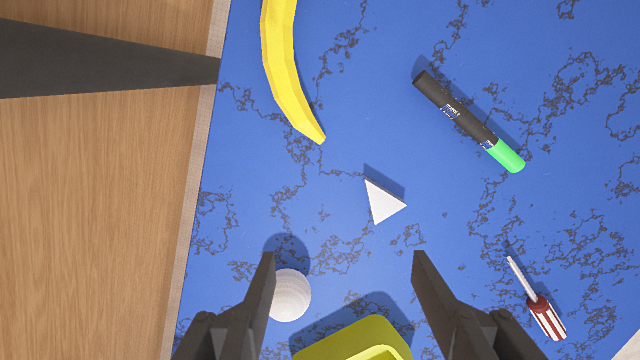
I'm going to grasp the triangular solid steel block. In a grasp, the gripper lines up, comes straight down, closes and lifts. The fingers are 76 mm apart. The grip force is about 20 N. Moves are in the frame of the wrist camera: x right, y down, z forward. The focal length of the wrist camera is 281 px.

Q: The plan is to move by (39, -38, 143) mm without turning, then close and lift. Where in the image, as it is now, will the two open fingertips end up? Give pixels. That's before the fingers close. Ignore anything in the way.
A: (333, 190) and (404, 189)

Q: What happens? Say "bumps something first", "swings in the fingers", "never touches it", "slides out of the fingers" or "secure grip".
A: secure grip

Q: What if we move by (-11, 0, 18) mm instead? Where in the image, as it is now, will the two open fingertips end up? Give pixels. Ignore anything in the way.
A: (262, 258) and (384, 257)

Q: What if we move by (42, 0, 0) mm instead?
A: (350, 266) and (488, 265)

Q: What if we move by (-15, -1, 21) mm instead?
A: (257, 255) and (377, 254)

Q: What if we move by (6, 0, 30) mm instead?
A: (291, 253) and (405, 252)

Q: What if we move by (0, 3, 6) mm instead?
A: (276, 268) and (408, 267)

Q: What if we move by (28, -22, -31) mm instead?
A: (327, 240) and (499, 238)

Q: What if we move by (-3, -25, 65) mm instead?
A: (284, 209) and (381, 208)

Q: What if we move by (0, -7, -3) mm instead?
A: (274, 257) and (413, 255)
